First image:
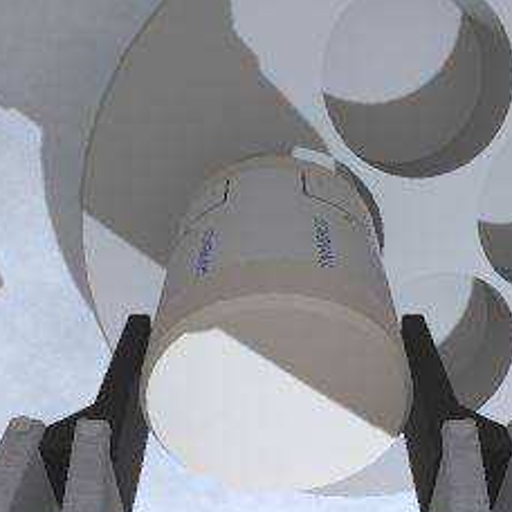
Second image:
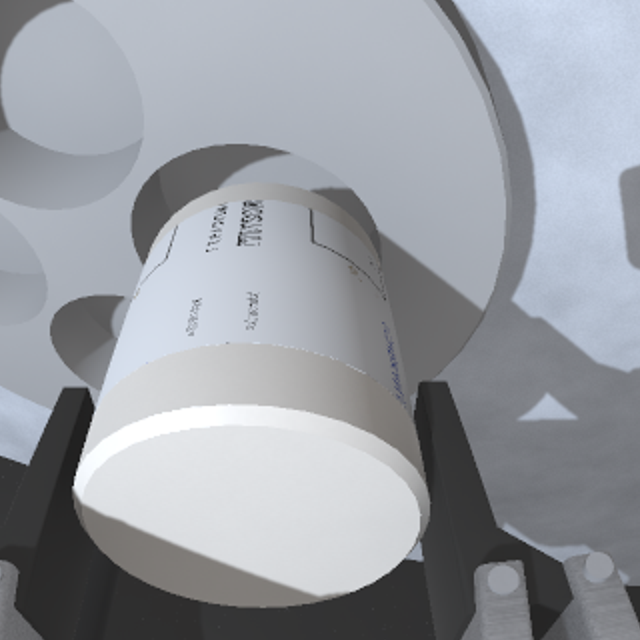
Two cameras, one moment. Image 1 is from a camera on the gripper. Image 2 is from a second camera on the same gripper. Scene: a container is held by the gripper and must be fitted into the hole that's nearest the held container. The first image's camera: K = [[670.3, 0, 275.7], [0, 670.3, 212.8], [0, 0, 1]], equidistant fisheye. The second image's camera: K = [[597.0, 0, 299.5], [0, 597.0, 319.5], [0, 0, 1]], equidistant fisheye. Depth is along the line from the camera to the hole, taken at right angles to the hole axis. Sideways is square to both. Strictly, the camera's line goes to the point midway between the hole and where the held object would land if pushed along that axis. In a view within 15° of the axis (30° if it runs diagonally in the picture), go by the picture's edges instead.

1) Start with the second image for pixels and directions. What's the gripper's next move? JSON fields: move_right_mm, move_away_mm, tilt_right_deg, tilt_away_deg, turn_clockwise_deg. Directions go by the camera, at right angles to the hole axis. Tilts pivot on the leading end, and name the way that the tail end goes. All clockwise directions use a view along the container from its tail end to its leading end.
{"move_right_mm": -5.1, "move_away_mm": -3.6, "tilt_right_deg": -5, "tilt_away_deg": 14, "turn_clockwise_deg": 0}
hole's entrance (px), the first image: [284, 249]
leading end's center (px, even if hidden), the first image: [276, 244]
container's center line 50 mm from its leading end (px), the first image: [276, 342]
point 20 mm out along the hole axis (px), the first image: [294, 269]
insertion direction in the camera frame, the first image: [-0.14, -0.26, 0.95]
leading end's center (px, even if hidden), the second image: [263, 287]
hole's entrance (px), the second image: [252, 251]
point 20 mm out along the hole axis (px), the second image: [238, 306]
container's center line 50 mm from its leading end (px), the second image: [255, 428]
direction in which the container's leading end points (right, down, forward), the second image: [-0.01, -0.61, 0.79]
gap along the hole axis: 9 mm
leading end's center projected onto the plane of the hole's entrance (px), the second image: [268, 265]
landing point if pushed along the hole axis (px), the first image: [272, 236]
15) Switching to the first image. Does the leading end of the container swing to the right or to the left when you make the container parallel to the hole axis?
left
